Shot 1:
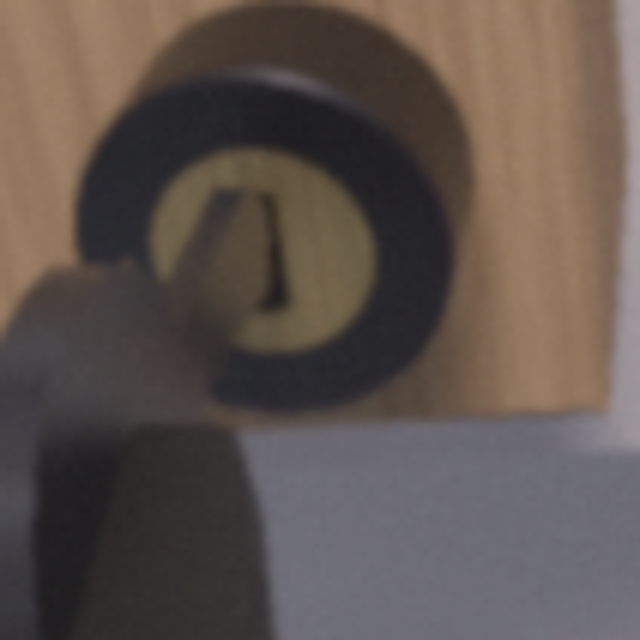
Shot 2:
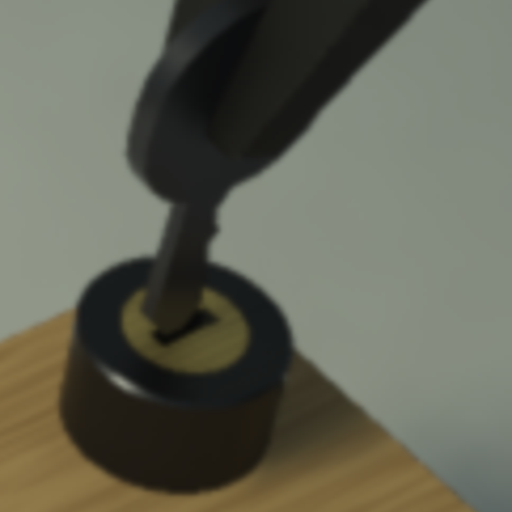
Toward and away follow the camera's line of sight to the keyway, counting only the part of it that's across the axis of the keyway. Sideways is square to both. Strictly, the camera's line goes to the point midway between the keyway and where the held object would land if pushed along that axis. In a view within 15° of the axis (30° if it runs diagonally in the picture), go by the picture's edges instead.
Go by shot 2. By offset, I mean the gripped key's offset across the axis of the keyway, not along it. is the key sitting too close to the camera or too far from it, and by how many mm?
too close to the camera, 2 mm

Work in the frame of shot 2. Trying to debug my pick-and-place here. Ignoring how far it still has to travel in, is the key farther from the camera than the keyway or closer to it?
Closer

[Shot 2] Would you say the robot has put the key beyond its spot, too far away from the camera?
No

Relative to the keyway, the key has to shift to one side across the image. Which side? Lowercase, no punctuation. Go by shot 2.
right

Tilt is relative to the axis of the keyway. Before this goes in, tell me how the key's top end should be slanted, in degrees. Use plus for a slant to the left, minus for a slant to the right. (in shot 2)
+3°
